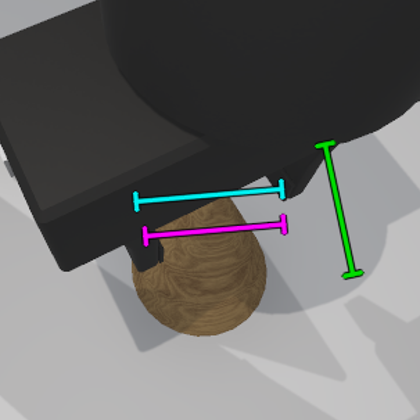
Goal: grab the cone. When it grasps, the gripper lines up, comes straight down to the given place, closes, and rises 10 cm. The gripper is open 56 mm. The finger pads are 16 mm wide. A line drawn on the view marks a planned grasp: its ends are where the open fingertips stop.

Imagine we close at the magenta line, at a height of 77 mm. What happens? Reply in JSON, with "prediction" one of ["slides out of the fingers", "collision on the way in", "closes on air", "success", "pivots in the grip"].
{"prediction": "success"}
